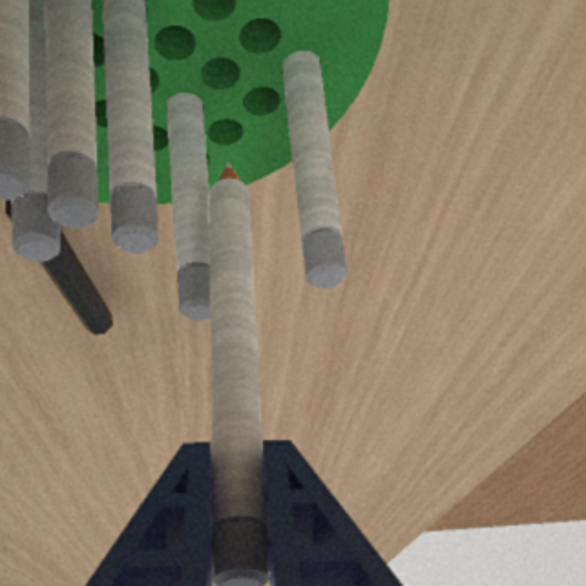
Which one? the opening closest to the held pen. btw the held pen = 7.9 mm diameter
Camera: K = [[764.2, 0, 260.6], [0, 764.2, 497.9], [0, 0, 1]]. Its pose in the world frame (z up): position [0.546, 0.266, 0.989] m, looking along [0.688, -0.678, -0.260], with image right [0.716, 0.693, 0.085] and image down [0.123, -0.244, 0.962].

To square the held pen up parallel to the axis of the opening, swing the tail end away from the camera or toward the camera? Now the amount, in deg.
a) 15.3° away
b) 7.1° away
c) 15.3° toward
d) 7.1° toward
a
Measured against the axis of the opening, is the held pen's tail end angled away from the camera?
no
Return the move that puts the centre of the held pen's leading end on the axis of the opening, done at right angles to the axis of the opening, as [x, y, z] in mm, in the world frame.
[-0.6, 0.5, 0.0]
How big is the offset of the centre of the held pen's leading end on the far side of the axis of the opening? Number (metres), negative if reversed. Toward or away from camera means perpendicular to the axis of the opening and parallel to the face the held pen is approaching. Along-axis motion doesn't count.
0.0008
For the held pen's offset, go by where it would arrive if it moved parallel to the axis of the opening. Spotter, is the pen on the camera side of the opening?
No
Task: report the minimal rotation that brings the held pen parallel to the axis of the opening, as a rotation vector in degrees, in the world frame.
[9, 12, 0]
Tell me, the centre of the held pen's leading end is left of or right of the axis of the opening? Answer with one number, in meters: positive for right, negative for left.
0.0000
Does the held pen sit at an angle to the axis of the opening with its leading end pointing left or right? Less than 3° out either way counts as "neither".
neither
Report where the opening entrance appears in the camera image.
[220, 73]
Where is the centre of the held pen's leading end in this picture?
[228, 164]
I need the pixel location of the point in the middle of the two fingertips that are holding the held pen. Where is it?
[237, 468]
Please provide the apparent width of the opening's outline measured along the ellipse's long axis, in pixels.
40 px
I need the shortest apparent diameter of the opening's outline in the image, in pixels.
32 px
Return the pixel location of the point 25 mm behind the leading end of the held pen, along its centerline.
[231, 250]
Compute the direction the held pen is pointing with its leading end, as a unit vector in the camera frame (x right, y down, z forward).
[-0.04, -0.86, 0.51]
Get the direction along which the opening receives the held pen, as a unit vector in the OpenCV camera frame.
[-0.08, -0.96, 0.26]
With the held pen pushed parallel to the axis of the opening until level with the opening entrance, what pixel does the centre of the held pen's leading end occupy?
[220, 76]
